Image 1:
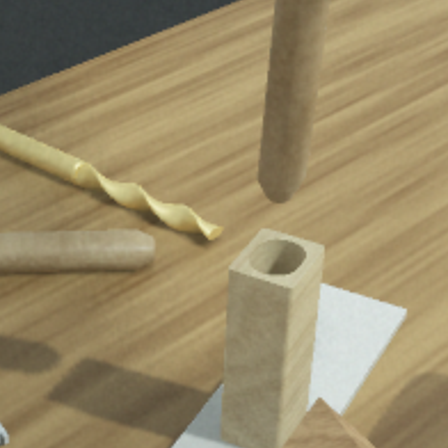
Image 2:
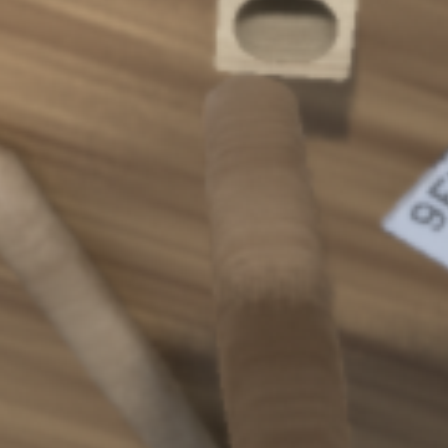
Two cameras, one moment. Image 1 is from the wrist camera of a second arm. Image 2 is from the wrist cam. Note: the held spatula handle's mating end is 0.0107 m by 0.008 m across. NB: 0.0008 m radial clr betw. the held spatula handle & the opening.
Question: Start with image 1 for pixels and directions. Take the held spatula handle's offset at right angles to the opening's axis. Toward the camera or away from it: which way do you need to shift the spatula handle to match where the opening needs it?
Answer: Toward
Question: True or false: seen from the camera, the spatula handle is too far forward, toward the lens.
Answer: False
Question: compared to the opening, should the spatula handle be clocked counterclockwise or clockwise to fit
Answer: clockwise
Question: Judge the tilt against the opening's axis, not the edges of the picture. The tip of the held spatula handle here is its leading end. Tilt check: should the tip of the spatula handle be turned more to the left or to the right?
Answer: right
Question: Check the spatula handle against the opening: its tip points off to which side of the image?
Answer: Left
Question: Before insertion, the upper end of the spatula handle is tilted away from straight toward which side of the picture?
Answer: Right
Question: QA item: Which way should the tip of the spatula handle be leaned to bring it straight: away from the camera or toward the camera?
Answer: The tip should be leaned 7° toward the camera.
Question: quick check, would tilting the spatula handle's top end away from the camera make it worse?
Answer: no
